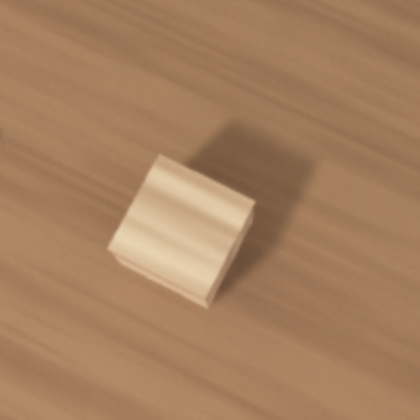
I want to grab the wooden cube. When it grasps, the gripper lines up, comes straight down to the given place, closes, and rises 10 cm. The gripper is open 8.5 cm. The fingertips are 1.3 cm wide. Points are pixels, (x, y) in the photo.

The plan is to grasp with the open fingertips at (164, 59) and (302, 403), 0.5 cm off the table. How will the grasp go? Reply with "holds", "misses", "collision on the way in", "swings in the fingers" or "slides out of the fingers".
slides out of the fingers
